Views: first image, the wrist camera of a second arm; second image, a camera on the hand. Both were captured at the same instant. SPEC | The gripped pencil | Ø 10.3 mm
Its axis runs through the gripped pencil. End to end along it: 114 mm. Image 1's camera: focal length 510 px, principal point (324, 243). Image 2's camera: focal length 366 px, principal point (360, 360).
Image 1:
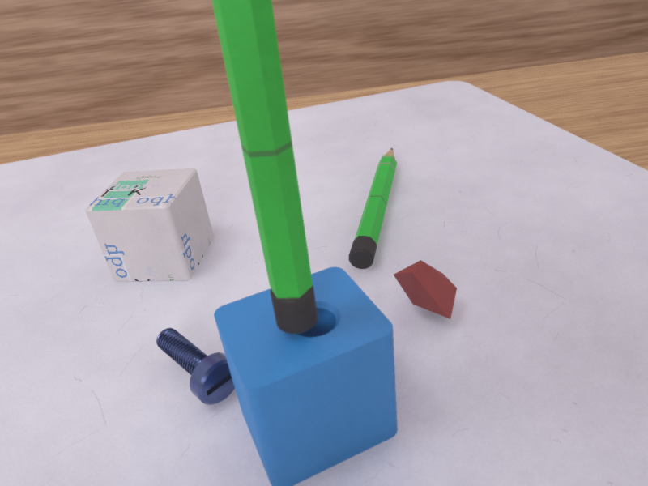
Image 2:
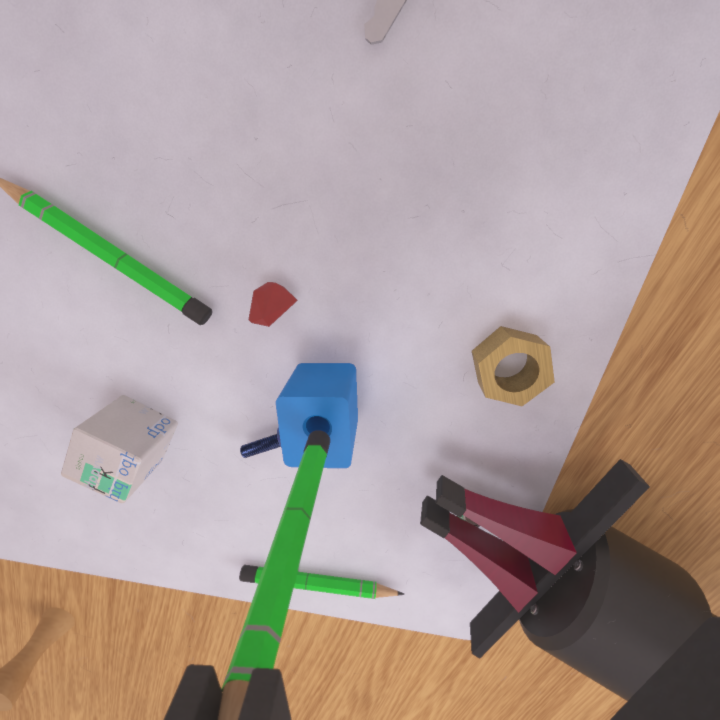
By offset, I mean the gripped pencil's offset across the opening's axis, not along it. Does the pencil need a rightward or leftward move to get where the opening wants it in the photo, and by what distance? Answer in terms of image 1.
Rightward, 4 mm
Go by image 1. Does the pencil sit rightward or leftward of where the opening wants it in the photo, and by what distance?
Leftward, 4 mm
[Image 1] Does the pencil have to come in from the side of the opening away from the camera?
No
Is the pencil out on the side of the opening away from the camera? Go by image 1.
No
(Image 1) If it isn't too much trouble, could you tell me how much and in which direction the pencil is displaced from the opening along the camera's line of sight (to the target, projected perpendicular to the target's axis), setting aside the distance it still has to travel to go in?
2 mm toward the camera
